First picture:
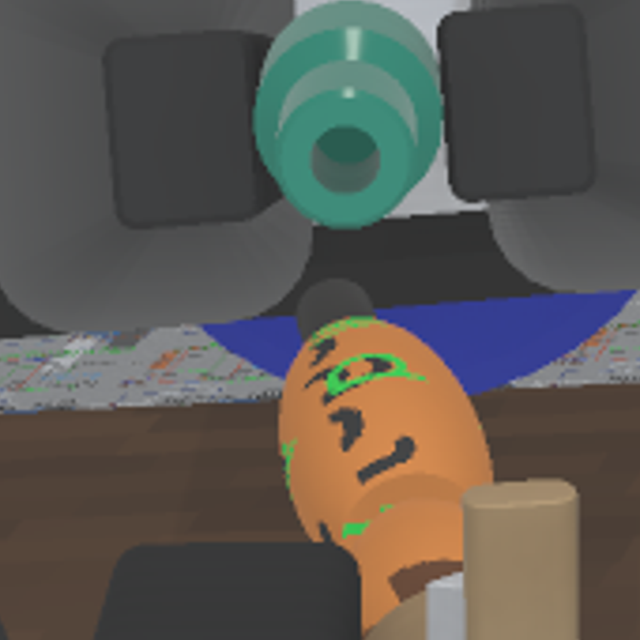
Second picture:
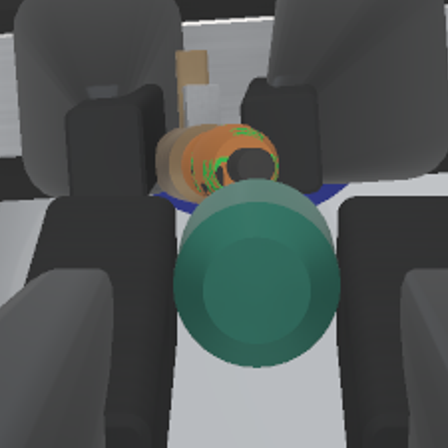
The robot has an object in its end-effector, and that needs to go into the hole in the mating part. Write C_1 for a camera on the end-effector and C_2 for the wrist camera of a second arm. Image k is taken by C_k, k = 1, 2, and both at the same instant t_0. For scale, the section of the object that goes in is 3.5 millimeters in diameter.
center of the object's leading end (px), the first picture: (334, 313)
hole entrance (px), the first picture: (345, 160)
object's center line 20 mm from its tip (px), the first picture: (391, 477)
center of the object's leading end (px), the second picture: (256, 167)
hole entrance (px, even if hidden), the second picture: (256, 229)
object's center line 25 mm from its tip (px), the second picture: (225, 165)
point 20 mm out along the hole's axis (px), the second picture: (256, 191)
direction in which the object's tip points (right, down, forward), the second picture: [0.13, -0.03, -0.99]
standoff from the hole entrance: 36.0 mm
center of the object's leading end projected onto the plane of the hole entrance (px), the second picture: (255, 231)
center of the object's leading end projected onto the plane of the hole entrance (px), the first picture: (346, 162)

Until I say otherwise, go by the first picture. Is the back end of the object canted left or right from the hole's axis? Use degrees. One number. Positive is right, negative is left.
8

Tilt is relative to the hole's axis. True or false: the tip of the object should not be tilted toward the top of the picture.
True

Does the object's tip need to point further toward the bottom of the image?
Yes

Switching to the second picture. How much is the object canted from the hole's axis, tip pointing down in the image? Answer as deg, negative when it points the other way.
-7

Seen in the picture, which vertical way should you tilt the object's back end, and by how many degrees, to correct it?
Up, 7°
